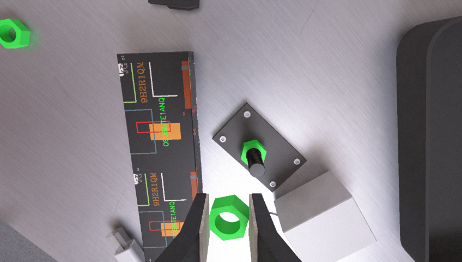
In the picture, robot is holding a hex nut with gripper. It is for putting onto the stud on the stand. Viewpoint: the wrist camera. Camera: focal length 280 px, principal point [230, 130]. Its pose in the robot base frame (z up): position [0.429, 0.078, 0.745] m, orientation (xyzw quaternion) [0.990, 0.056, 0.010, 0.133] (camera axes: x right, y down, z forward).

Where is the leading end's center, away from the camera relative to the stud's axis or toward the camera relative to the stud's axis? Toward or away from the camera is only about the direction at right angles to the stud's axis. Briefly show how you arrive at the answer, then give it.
Leading end at [230, 211], stud at [257, 170]
Gap along the axis ≈ 45.7 mm
Pushed straight on, it lands at [230, 170]
Its miss has a component of 3.7 px toward the camera
Scale that way ≈ 1.55 px/mm
Offset = 3.7 / 1.55 = 2.4 mm
Final answer: Toward

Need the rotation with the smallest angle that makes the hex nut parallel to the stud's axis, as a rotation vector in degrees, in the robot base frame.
[-5, 9, 0]

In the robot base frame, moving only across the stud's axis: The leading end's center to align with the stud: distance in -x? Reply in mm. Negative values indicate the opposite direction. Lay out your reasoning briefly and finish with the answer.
Move right ≈ 16.0 mm, along [0.97, 0.24, 0.00]
Move away from the camera ≈ 2.4 mm, along [0.24, -0.97, 0.00]
x: 16.0 × 0.97 + 2.4 × 0.24 = 16.1 mm
Final answer: -16.1

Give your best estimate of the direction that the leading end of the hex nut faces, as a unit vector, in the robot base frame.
[0.15, 0.08, -0.98]

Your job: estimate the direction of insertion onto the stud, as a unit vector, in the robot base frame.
[0.00, 0.00, -1.00]

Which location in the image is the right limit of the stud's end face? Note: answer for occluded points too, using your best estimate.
[265, 169]

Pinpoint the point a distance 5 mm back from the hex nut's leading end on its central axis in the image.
[228, 218]

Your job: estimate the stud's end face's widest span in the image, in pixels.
16

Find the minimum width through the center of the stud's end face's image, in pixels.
15

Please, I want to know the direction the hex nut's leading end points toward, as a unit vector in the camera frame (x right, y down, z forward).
[0.16, -0.32, 0.93]

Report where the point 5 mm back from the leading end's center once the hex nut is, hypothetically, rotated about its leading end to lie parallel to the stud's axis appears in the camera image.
[230, 217]
